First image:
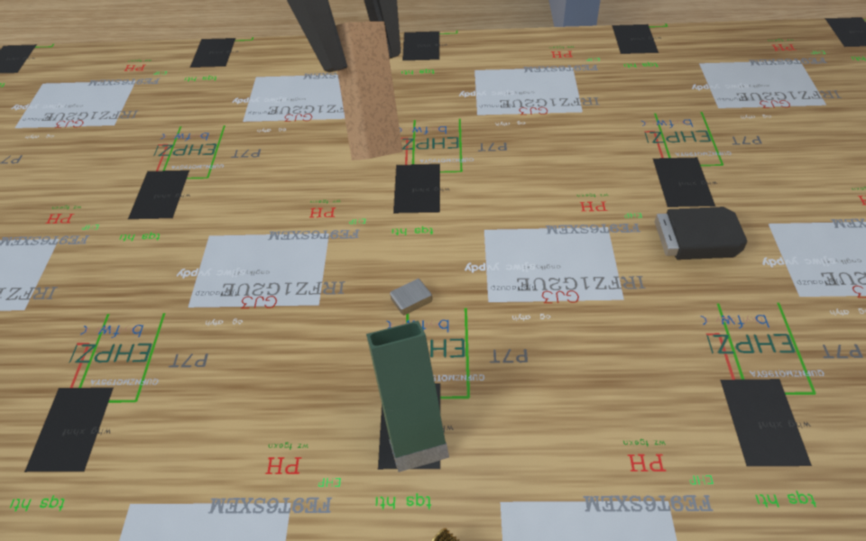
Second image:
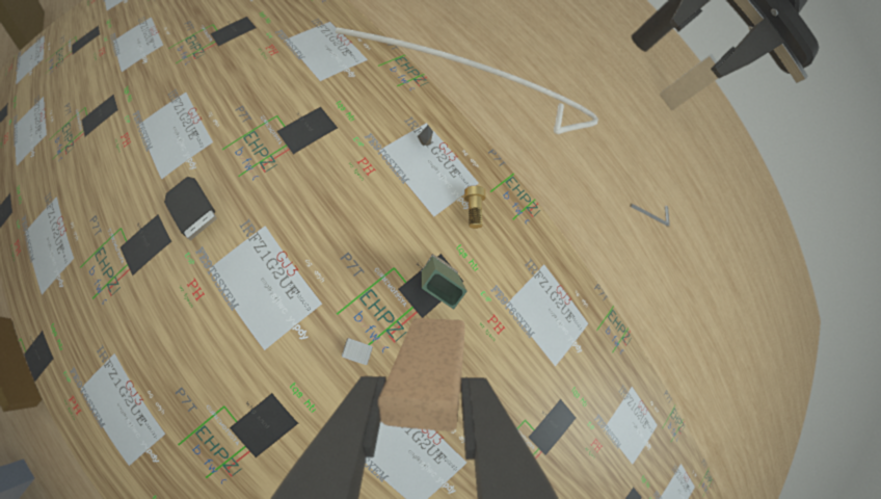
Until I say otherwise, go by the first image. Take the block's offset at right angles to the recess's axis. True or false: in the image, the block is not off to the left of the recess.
True
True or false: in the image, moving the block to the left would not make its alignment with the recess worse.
True
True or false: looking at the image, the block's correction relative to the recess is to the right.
False
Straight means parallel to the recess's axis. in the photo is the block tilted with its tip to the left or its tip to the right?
left
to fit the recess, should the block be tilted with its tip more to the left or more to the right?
right
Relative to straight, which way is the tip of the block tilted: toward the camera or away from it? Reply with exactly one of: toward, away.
toward
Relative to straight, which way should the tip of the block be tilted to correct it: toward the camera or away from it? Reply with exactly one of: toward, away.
away
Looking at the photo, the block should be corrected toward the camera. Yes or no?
Yes
